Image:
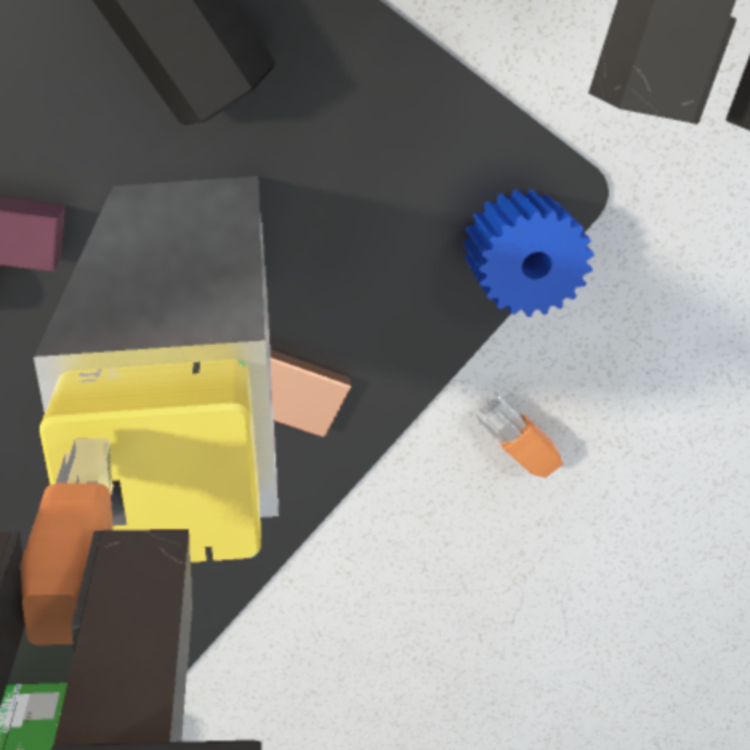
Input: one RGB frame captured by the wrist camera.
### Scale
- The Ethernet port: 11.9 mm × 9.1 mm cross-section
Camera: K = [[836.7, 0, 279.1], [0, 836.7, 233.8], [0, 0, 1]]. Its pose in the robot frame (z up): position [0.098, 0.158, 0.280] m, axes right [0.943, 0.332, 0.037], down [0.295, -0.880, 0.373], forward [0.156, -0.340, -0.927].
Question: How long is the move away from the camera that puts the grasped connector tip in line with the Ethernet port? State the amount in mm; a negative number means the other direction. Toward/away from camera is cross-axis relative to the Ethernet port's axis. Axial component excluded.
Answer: 13.8

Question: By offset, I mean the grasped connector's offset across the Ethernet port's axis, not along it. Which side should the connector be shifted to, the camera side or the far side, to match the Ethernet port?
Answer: The far side, 13.8 mm.

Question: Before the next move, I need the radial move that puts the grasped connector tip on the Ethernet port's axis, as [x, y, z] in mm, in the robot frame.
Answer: [5.5, -13.5, 0.0]

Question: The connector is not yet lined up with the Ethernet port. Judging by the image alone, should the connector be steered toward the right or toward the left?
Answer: Toward the right

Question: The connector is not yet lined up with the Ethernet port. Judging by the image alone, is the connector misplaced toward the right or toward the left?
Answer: Toward the left

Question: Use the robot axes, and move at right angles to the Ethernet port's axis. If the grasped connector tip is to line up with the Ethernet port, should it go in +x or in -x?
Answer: +x

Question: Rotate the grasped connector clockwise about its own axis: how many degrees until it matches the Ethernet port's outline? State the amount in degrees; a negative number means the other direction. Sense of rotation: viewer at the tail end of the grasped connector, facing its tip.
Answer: -4

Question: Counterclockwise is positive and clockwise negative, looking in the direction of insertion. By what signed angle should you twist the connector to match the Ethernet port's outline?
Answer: +4°

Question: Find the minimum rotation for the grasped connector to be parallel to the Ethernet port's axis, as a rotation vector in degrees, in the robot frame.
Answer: [0, 0, 0]
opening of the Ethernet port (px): (107, 503)
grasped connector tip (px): (94, 462)
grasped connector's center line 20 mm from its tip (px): (75, 532)
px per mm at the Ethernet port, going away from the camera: 3.8
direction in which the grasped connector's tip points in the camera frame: [-0.04, -0.37, 0.93]
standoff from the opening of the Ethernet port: 5.1 mm
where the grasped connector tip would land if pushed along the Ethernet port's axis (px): (98, 446)
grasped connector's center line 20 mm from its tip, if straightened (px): (75, 532)
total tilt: 0°
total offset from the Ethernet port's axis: 14.6 mm
